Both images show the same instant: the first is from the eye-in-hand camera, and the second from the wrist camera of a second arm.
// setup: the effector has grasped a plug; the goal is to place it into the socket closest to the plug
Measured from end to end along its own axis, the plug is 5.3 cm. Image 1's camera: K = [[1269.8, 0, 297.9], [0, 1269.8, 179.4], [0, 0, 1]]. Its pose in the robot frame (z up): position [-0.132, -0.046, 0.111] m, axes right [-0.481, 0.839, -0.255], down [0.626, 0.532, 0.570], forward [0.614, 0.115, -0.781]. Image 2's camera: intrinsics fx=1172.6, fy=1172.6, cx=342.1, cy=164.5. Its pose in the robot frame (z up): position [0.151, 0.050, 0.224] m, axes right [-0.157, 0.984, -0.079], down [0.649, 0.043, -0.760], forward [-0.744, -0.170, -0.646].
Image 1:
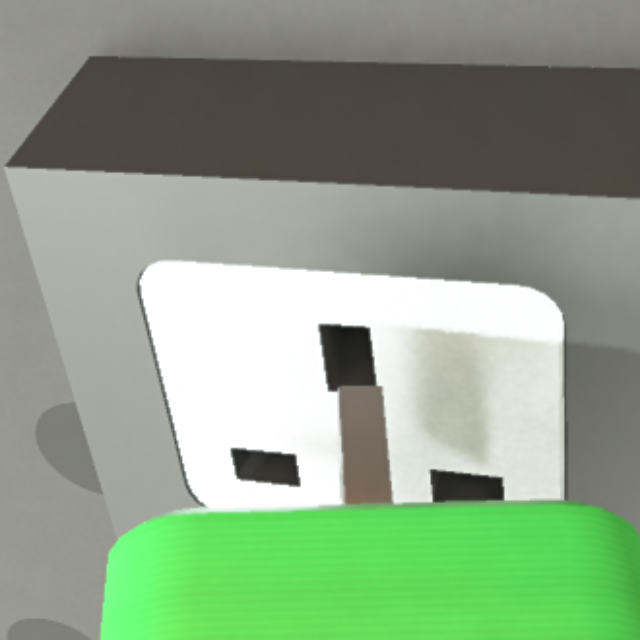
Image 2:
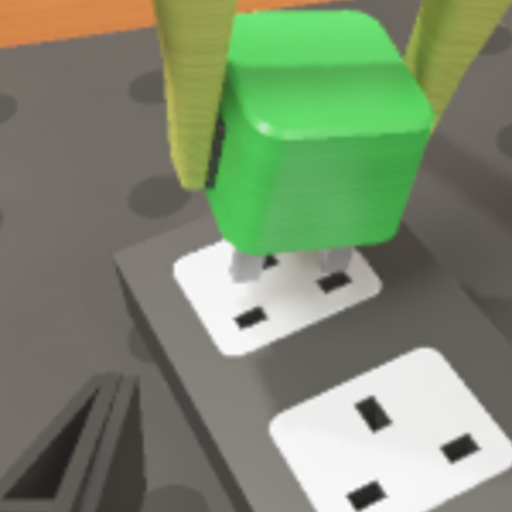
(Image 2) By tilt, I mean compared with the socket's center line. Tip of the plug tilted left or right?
Left
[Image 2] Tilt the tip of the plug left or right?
Right
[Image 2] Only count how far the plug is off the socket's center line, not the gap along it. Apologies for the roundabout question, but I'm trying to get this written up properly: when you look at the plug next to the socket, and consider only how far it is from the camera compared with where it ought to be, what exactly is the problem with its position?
It's too far from the camera
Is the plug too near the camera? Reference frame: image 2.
No
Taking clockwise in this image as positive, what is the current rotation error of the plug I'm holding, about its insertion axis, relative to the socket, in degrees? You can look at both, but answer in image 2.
+8°
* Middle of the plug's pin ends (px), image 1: [356, 458]
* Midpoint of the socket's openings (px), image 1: [355, 414]
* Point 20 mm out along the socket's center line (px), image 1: [306, 573]
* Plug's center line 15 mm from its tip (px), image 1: [366, 601]
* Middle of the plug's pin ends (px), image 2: [275, 243]
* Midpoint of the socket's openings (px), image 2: [275, 275]
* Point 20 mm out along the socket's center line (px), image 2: [265, 214]
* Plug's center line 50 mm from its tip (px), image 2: [318, 78]
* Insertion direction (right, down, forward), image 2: [0.08, 0.76, 0.65]
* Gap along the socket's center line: 8 mm
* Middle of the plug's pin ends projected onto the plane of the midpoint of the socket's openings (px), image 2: [279, 266]
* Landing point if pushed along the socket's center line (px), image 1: [373, 401]
